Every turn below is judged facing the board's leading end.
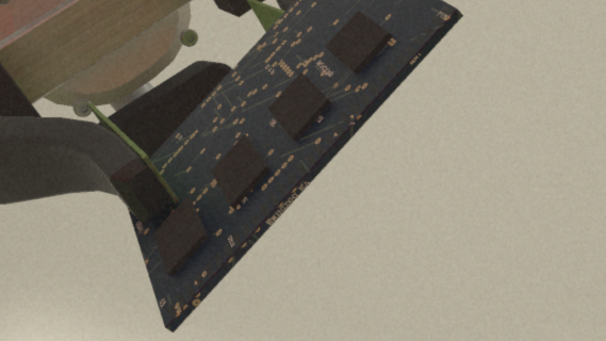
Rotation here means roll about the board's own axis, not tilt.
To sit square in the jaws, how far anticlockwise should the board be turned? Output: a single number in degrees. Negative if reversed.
-17
